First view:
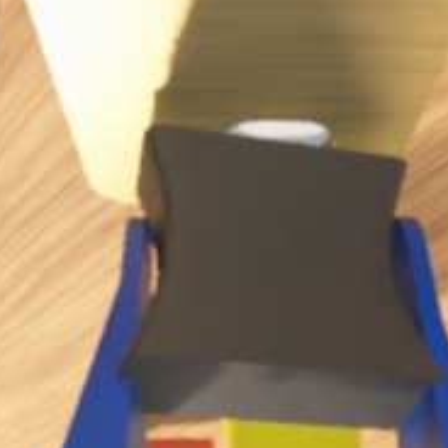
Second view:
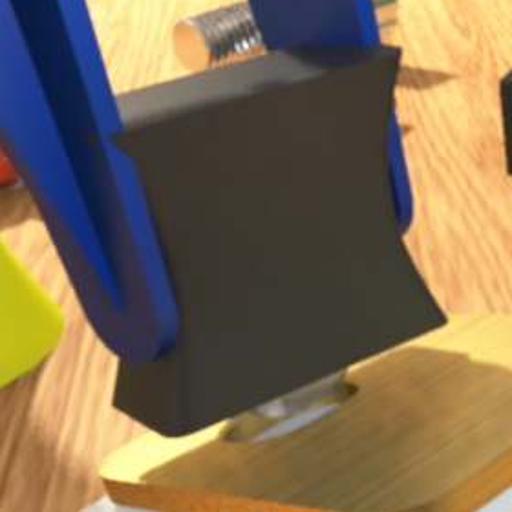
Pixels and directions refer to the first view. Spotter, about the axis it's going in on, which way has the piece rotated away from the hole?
Clockwise

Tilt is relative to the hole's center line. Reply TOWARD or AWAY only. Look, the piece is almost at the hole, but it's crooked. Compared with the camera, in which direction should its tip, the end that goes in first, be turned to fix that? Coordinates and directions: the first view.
TOWARD

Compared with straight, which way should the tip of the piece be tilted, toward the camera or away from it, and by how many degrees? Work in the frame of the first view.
Toward the camera, 9°

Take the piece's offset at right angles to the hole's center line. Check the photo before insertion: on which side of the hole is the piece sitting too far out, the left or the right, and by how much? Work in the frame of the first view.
The left, 1.8 mm

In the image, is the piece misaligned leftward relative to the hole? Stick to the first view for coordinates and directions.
Yes

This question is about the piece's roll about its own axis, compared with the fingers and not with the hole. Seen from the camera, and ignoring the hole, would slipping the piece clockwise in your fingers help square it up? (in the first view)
No

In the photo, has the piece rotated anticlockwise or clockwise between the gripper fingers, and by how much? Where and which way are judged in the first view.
It has rotated 11° clockwise between the fingers.
